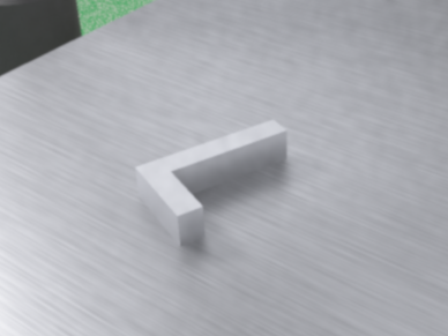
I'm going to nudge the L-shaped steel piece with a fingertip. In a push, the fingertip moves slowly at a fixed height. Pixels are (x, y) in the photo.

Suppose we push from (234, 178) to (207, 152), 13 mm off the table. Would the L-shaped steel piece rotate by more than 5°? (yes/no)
yes
